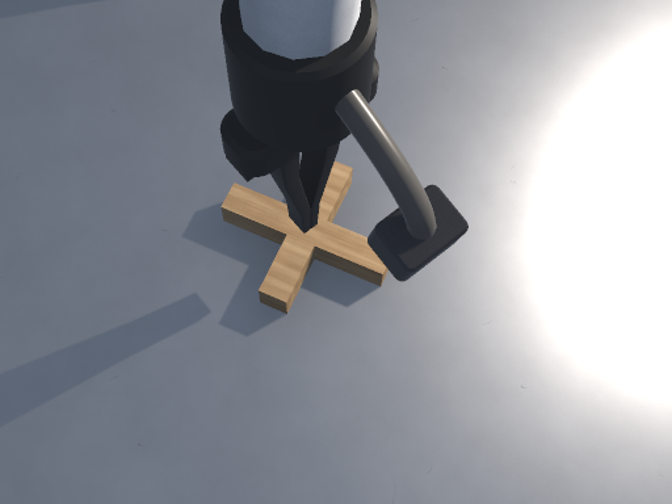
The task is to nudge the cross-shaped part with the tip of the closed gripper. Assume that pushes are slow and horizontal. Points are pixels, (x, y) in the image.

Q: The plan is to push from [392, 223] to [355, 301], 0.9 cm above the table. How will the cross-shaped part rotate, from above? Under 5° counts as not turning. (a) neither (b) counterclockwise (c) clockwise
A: c
